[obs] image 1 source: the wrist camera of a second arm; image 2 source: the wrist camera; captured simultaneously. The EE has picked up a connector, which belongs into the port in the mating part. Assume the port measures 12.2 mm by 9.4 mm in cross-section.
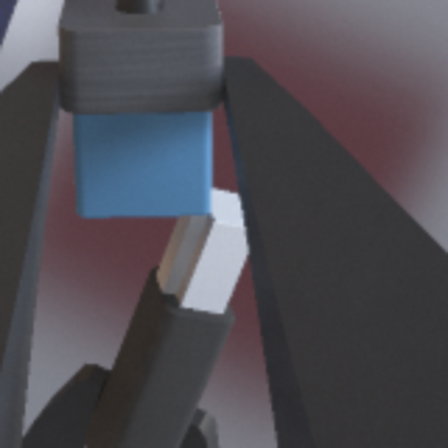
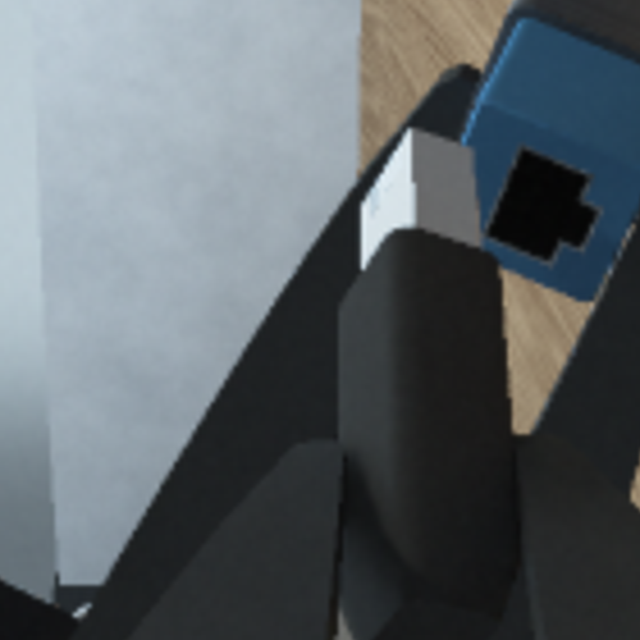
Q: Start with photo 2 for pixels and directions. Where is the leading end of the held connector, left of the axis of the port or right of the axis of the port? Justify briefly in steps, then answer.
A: Tip at (416, 177), port at (536, 206)
Gap along the axis ≈ 2.8 mm
Pushed straight in, it lands at (424, 160)
Its miss has a component of 120.8 px left
Scale that way ≈ 10.07 px/mm
Offset = 120.8 / 10.07 = 12.0 mm
So: Left

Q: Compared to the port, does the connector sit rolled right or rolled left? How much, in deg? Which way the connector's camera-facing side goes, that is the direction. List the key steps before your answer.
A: Across its tip, its midline runs from (375, 163) to (456, 190)
Matched to the port, that would run from (372, 168) to (458, 185)
So it's rolled about 10° right
So: Right, 10 degrees

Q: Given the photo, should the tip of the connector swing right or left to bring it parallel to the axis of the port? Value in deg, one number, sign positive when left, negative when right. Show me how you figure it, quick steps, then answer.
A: Tip at (416, 177)
50 mm back along its center line: (428, 593)
If it were straight, that would be at (224, 535)
The difference has a component of 209.2 px right
At about 12.71 px/mm, that's 209.2 / 12.71 = 16.5 mm
Its rear end leans asin(16.5 / 50) = 19° that way, so its tip points left
So: -19
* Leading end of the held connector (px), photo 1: (226, 206)
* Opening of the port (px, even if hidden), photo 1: (143, 190)
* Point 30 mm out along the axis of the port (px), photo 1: (147, 363)
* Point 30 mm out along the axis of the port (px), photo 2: (449, 406)
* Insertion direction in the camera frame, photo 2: [0.30, -0.48, 0.82]
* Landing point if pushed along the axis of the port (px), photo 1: (226, 189)

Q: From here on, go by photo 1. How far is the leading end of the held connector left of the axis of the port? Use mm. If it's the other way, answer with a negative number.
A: -12.0

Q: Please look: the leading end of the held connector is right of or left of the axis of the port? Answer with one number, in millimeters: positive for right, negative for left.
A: 12.0
